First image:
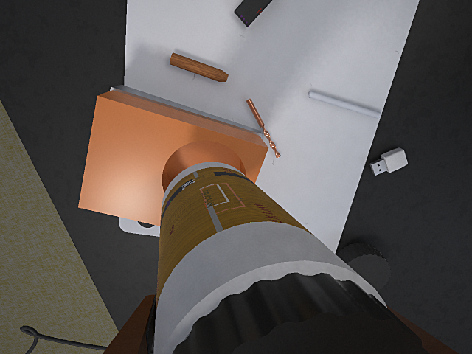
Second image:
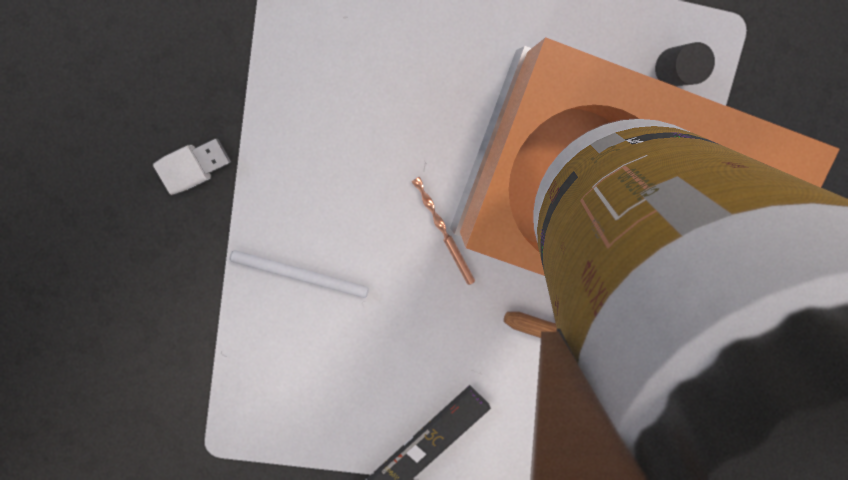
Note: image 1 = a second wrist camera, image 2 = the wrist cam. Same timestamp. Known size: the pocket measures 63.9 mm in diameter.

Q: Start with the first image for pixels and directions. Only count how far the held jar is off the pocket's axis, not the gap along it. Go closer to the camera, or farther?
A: Farther.
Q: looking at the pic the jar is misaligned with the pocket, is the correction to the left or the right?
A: to the left
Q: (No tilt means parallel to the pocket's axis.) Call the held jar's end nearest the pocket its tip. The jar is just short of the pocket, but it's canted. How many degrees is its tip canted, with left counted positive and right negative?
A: +7°
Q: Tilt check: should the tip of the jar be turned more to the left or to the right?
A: right
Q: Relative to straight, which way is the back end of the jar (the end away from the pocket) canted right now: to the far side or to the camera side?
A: Camera side
